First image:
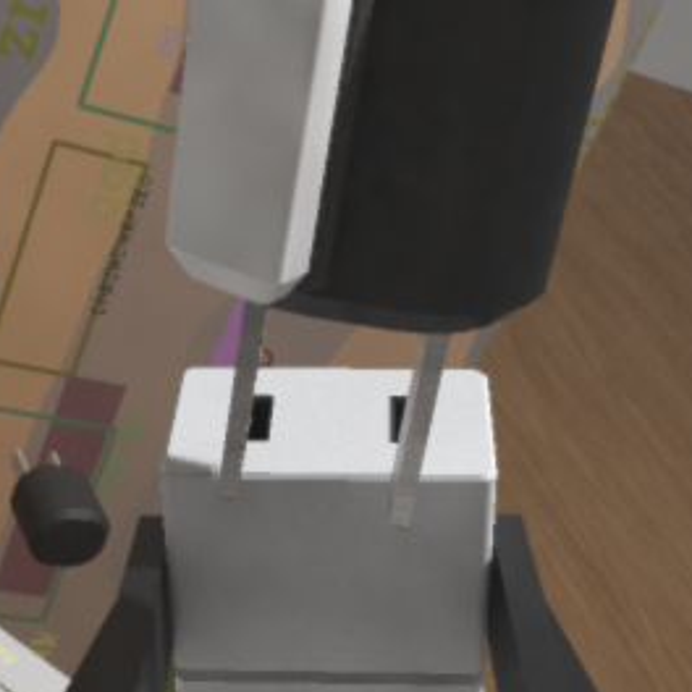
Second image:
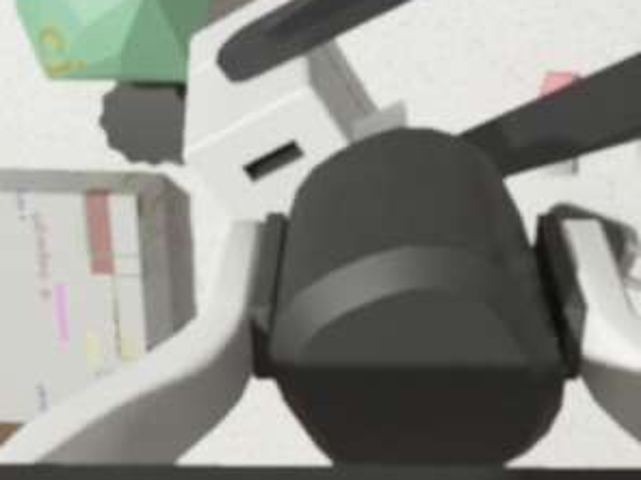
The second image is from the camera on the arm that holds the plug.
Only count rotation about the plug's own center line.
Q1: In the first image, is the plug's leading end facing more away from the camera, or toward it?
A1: away
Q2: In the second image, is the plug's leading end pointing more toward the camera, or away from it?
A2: away
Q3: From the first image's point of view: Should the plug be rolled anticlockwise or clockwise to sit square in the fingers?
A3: clockwise
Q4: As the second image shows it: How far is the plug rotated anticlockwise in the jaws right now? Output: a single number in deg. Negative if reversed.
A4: 28
